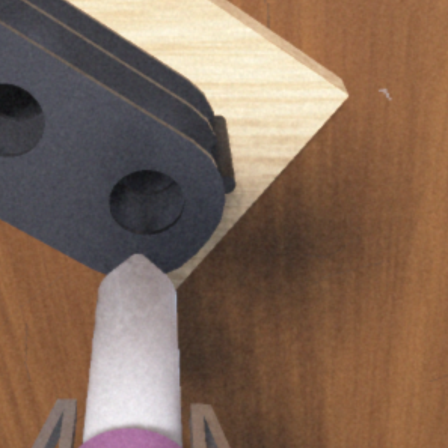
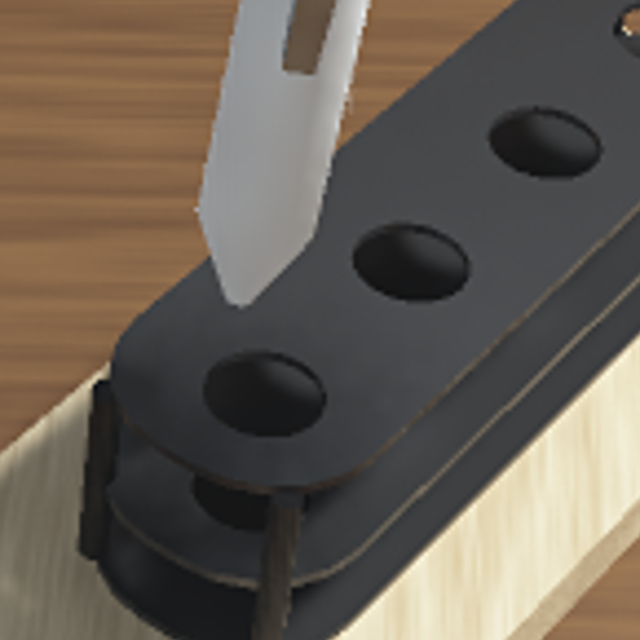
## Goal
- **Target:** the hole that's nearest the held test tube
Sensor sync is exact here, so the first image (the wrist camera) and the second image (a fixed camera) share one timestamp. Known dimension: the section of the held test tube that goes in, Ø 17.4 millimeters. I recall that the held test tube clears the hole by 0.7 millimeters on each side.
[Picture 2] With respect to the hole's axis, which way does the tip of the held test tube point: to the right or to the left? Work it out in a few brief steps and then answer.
Tip at (238,295)
30 mm back along its center line: (272,142)
If it were straight, that would be at (257,140)
The difference has a component of 15.1 px to the right
At about 7.03 px/mm, that's 15.1 / 7.03 = 2.1 mm
Its rear end leans asin(2.1 / 30) = 4° that way, so its tip points to the left
=> left
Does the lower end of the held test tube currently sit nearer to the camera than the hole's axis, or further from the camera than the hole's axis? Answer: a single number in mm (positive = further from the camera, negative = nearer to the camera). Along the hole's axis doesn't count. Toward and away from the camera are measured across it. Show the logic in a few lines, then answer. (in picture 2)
Picture 2: tip at (238,295), hole at (264,393)
Picture 1: tip at (137,261), hole at (146,203)
Let g be the gap along the axis, d the offset away from picture 2's camera, and s the offset to the right in picture 2
s ≈ -5.6 mm
In picture 2 it looks 13.8 mm out along the axis: 0.73 g + 0.69 d + 0.01 s = 13.8
In picture 1 it looks -1.9 mm across the axis (right is positive): -1.0 d + 0.05 s = -1.9
Solving: g = 17.4 mm, d = 1.6 mm
=> 1.6
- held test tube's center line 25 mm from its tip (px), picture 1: (135,321)
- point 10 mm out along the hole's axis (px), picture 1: (146,225)
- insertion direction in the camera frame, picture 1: [0.07, -0.63, 0.78]
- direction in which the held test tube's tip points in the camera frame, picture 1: [0.08, -0.57, 0.82]
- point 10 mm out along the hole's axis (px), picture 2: (270,345)
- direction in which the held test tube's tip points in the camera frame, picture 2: [-0.10, 0.79, 0.60]
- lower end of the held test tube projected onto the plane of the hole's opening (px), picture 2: (228,381)
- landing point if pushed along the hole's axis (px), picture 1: (138,222)
